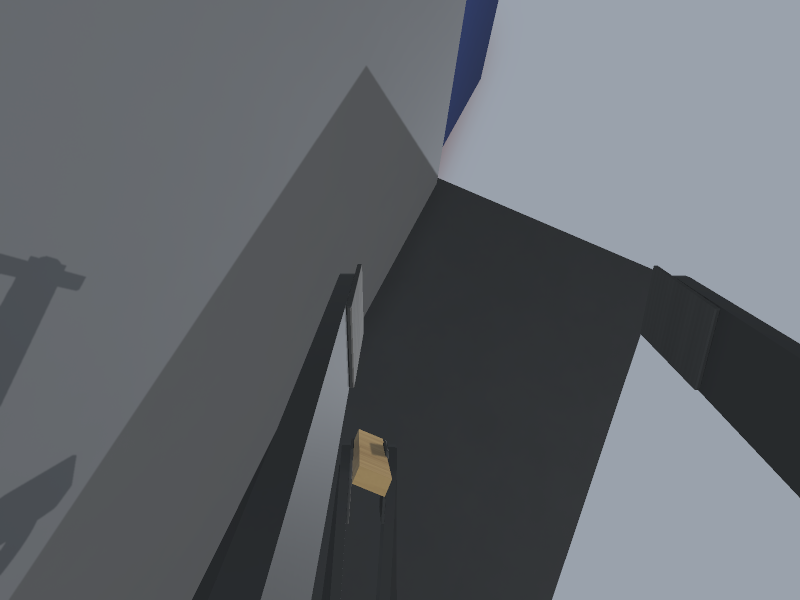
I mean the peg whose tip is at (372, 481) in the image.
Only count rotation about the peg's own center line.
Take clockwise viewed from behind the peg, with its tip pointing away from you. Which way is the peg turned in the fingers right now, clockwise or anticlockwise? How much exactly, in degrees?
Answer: 20 degrees anticlockwise
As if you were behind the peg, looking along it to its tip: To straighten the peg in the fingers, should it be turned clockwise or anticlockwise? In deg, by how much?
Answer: 20 degrees clockwise
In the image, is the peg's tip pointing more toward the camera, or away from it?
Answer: Toward
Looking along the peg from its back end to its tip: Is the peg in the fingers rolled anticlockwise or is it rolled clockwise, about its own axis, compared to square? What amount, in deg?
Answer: 20 degrees anticlockwise
